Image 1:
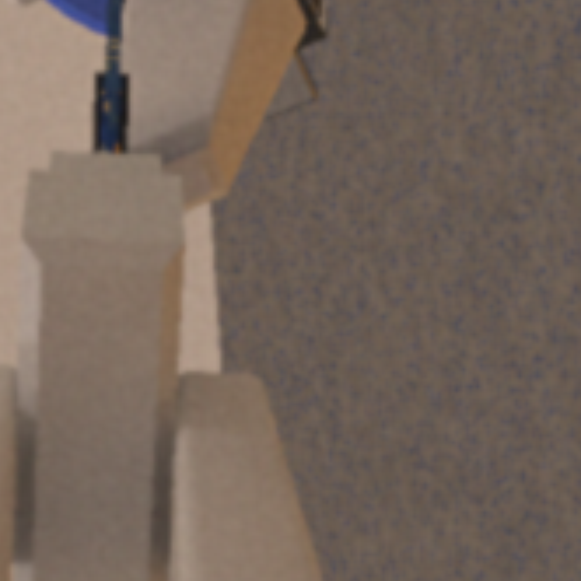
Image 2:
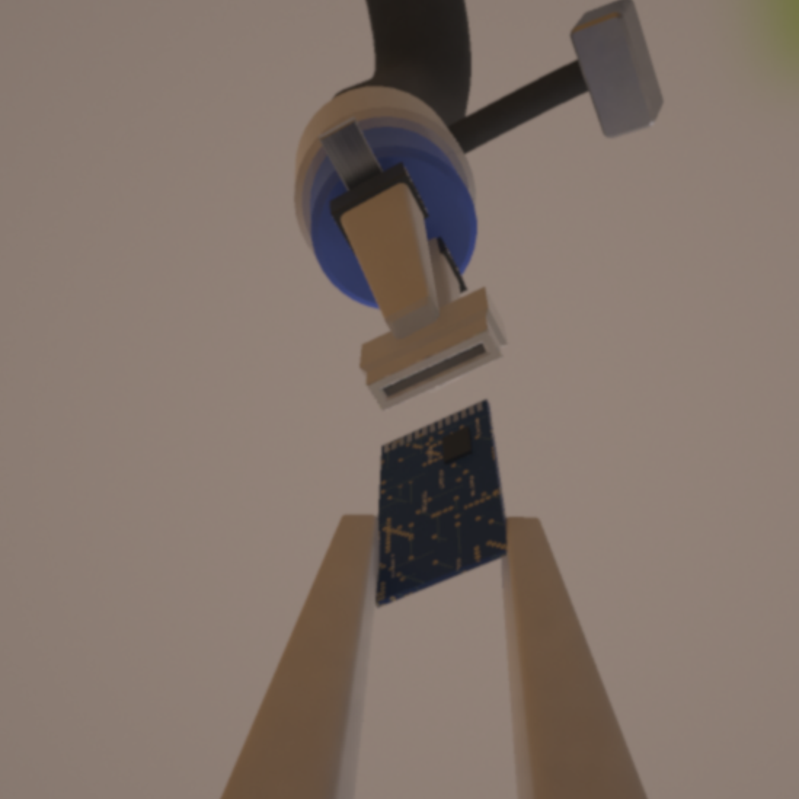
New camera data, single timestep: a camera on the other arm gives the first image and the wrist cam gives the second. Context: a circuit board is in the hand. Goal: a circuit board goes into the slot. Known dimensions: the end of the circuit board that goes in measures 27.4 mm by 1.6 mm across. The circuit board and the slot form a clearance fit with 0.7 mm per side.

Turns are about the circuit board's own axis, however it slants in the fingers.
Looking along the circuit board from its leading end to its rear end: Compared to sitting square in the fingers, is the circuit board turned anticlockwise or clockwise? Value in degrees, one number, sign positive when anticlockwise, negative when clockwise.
-28
